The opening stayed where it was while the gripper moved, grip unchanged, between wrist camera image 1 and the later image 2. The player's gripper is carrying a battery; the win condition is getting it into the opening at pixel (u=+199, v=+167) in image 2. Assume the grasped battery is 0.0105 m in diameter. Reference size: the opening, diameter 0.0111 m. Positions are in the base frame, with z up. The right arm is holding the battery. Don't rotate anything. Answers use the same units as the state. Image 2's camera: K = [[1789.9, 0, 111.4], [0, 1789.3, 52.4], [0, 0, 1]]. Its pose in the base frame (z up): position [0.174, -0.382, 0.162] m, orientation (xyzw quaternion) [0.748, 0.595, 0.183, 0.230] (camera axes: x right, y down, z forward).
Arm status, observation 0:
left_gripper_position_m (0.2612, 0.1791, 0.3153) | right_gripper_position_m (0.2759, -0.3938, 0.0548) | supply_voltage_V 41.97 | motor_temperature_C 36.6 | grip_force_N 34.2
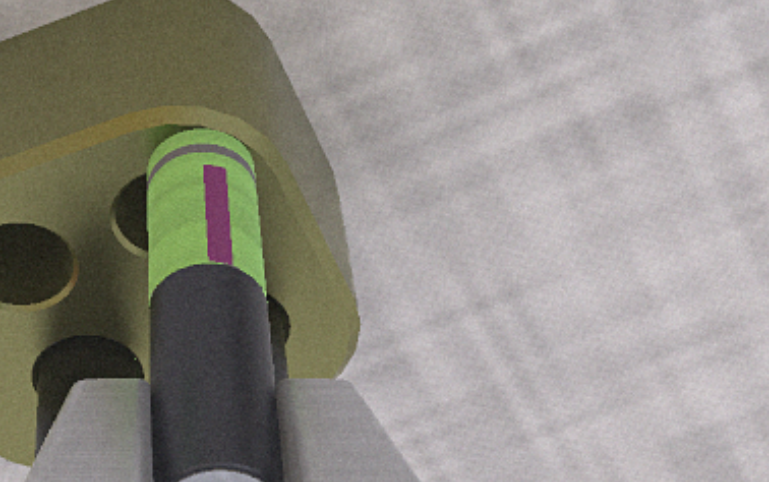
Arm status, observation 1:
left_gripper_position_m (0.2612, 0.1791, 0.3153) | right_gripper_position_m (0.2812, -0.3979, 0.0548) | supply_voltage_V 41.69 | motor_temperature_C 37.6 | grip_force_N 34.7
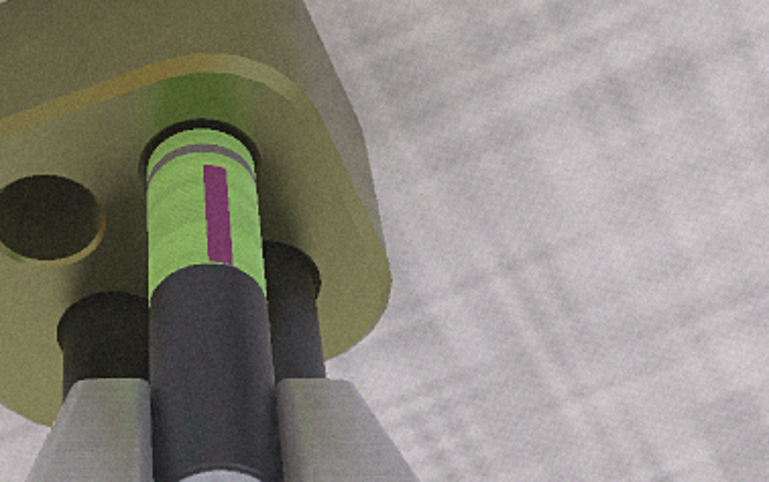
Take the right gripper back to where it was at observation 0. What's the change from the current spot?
(-0.0053, 0.0041, 0.0000)
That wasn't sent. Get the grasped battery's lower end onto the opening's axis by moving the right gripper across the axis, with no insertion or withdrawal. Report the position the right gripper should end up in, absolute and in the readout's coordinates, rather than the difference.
(0.2811, -0.3979, 0.0548)
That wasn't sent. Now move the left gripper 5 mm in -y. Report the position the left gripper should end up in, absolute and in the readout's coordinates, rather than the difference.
(0.2612, 0.1741, 0.3153)
